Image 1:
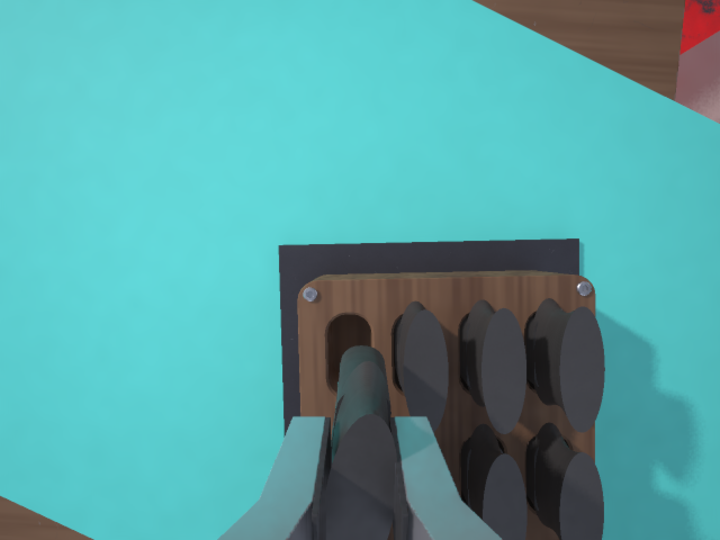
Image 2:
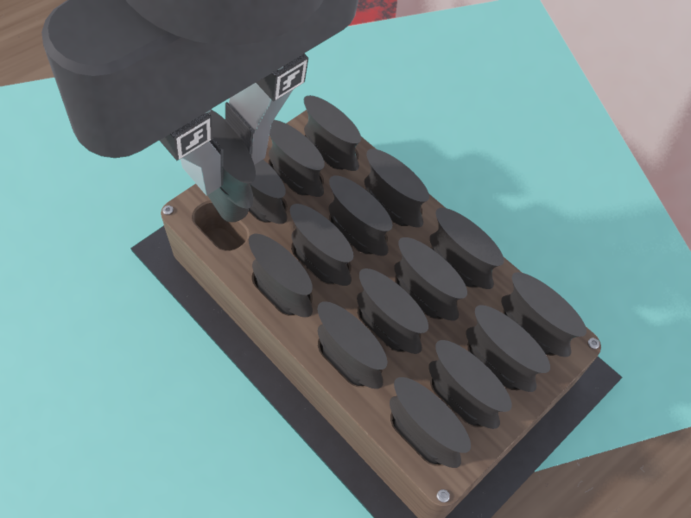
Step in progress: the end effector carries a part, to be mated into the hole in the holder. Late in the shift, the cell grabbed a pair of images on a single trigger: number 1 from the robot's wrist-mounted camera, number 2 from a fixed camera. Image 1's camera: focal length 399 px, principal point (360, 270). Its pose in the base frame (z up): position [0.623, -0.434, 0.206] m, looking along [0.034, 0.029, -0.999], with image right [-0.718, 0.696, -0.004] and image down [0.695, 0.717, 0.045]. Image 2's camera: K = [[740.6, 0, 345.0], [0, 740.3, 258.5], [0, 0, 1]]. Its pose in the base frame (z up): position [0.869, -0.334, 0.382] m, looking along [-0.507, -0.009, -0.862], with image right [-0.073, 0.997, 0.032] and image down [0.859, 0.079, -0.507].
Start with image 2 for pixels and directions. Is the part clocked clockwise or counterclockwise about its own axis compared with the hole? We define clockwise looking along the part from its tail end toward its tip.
Clockwise

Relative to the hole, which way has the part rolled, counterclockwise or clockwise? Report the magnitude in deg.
8 degrees clockwise

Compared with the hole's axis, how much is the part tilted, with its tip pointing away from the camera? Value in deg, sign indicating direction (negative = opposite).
9

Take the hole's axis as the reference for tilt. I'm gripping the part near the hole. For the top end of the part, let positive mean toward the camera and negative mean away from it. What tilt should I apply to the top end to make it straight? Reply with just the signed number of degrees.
-9

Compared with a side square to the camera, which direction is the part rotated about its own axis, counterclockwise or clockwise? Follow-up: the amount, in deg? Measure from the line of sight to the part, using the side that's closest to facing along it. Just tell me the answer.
31 degrees counterclockwise

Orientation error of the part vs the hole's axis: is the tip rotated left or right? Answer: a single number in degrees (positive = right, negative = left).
-5

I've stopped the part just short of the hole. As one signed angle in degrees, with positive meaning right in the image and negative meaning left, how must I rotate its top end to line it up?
-5°

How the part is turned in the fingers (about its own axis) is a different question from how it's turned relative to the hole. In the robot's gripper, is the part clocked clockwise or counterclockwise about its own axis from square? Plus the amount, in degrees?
7 degrees clockwise
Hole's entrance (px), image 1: (349, 356)
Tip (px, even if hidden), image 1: (359, 385)
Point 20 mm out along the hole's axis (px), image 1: (348, 370)
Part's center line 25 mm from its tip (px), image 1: (359, 430)
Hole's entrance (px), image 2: (220, 225)
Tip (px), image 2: (224, 197)
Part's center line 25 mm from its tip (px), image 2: (225, 173)
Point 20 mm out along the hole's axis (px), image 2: (215, 204)
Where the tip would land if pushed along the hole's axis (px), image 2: (230, 225)
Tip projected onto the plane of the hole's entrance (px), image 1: (359, 364)

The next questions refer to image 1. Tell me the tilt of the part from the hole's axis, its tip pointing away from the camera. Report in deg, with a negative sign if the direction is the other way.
-10

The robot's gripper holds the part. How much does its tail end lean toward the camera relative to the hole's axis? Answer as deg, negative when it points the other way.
-10

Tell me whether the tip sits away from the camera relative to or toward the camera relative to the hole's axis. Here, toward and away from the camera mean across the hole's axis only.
Away
